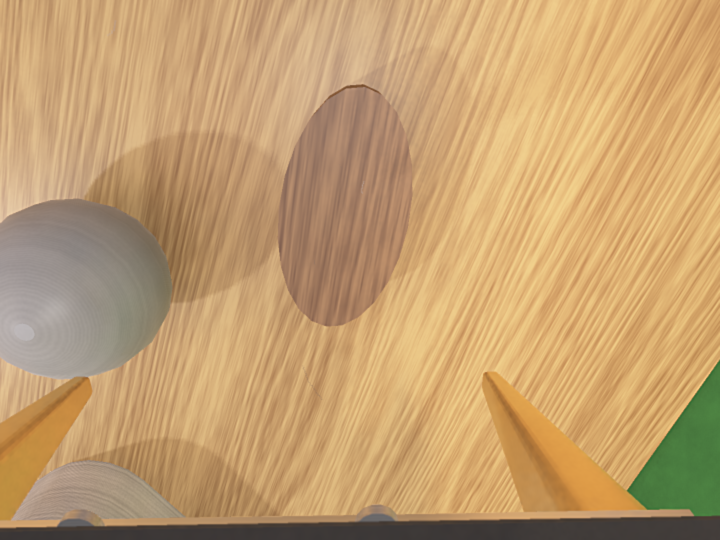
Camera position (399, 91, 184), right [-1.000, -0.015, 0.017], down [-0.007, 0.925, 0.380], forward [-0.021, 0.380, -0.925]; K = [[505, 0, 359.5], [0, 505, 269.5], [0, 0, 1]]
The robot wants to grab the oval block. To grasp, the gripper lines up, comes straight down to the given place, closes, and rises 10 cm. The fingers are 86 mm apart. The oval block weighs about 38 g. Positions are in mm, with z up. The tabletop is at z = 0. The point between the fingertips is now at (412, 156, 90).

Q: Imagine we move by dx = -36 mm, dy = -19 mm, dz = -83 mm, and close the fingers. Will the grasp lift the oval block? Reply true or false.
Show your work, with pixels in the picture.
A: Open fingertips: (292, 204) and (531, 202)
Their height above the table: 8 mm
Way in: a finger hits the oval block at (284, 209).
Answer: false

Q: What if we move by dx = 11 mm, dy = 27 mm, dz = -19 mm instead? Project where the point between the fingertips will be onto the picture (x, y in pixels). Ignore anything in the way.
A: (257, 423)
